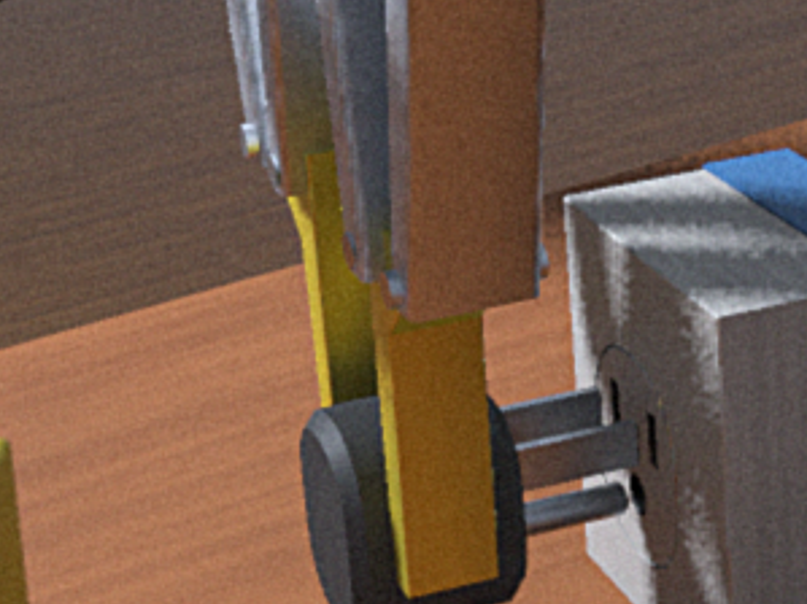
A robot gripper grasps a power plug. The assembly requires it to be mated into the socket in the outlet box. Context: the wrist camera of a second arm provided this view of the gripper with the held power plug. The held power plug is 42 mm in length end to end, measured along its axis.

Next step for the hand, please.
It's lined up and straight, so slide it straight in.
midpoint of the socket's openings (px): (635, 456)
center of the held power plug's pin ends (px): (621, 458)
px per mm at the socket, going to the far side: 2.4
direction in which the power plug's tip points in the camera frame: [0.94, -0.19, 0.30]
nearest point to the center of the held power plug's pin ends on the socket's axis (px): (621, 459)
